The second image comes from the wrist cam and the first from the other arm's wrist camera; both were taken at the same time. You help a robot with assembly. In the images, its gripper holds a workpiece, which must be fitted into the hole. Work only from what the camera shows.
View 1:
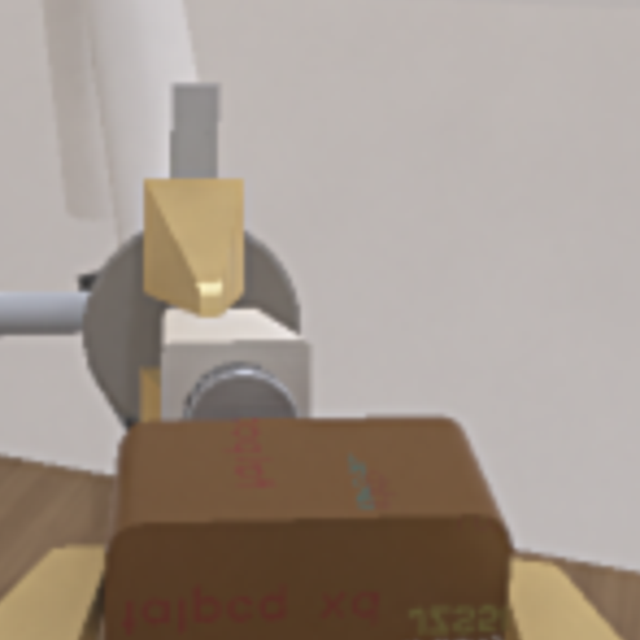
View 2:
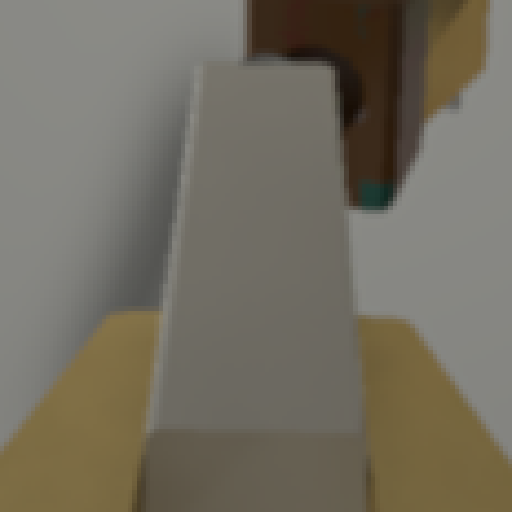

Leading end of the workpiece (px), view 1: [243, 429]
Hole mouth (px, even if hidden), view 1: [277, 518]
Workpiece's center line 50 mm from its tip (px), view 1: [223, 383]
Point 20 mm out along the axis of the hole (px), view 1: [268, 439]
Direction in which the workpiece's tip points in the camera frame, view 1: [0.14, -0.09, -0.99]
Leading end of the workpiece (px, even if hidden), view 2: [265, 96]
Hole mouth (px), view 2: [317, 91]
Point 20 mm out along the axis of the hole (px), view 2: [280, 140]
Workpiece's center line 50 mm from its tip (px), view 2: [261, 255]
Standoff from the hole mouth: 13 mm
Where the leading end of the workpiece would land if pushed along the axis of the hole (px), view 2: [290, 67]
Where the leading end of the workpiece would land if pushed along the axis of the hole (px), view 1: [247, 481]
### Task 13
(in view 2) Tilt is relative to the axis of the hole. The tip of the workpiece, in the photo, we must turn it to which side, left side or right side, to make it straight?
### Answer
right
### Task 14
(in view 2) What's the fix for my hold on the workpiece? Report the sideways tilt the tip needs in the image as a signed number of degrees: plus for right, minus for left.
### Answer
19°
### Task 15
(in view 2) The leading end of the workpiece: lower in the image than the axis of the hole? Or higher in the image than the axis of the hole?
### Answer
Higher
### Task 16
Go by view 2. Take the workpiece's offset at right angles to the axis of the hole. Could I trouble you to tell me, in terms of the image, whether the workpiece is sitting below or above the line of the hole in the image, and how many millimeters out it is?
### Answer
Above, 4 mm
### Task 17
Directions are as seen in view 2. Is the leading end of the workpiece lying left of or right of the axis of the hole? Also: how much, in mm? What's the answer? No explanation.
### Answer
Left, 5 mm
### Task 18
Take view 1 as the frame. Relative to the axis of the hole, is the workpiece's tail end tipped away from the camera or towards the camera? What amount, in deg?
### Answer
Away, 18°
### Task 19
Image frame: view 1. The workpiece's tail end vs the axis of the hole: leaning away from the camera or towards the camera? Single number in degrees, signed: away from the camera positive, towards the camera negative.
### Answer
18
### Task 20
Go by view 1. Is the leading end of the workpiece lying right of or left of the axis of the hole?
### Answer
Left
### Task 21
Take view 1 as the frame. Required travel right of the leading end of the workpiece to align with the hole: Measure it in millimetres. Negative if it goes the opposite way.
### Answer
3
